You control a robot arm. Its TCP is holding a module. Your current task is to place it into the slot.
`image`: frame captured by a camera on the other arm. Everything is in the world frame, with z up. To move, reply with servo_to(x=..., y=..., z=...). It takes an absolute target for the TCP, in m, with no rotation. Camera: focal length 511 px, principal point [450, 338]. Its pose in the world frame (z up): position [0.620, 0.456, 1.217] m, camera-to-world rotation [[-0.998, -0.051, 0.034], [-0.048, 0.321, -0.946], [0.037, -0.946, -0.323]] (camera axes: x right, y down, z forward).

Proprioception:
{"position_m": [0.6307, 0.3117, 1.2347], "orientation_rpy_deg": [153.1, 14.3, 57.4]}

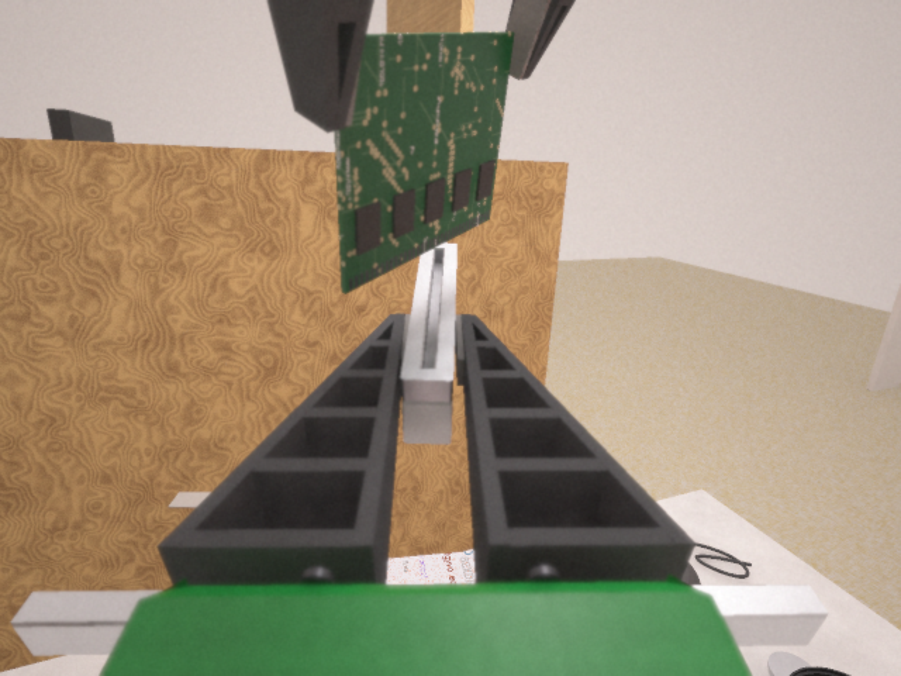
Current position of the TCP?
[0.6307, 0.3117, 1.2347]
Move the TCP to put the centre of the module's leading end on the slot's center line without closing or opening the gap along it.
servo_to(x=0.6281, y=0.3141, z=1.2340)
